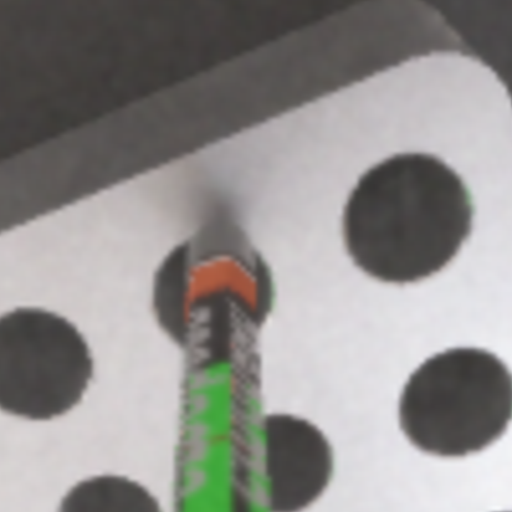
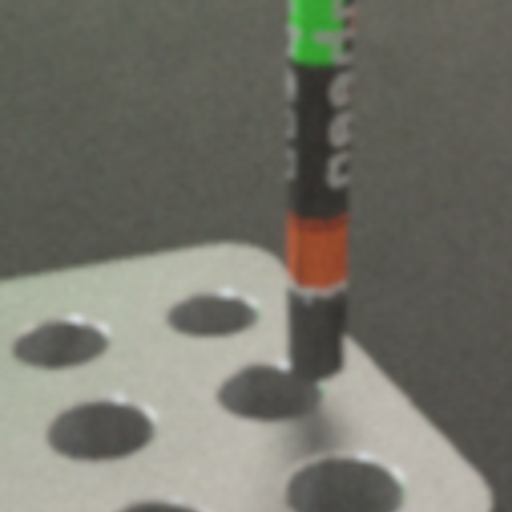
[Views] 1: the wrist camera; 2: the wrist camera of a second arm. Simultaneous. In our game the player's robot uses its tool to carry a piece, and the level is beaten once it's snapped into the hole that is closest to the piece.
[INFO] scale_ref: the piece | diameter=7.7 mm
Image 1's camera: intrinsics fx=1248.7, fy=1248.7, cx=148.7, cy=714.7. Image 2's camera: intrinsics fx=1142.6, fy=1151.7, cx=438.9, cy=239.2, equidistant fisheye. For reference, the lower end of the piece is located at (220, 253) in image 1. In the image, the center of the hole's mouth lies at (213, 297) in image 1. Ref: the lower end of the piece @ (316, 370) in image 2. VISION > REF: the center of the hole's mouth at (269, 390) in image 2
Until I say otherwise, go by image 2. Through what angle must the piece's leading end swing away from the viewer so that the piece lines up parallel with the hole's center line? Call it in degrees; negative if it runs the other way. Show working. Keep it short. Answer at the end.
If it were straight, the piece would be seen about 59° from end-on
It's seen about 59° from end-on
Its back end leans 59 - 59 = 0°
Final answer: 0
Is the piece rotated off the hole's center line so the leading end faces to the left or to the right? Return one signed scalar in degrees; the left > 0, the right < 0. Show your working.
Leading end at (316, 370)
30 mm back along its center line: (318, 157)
If it were straight, that would be at (318, 157)
The difference has a component of 0.0 px to the left
At about 8.2 px/mm, that's 0.0 / 8.2 = 0.0 mm
Its back end leans asin(0.0 / 30) = 0° that way
Final answer: 0
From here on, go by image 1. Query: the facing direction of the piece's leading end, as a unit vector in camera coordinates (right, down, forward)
[0.05, -0.60, 0.80]
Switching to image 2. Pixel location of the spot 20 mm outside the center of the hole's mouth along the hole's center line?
(268, 255)
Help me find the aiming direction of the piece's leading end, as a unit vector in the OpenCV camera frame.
[-0.06, 0.91, 0.41]
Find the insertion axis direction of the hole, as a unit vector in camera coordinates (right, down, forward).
[-0.06, 0.91, 0.41]
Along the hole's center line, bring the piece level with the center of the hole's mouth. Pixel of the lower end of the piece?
(315, 393)
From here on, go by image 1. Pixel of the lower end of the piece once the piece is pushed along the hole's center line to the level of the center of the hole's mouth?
(220, 244)
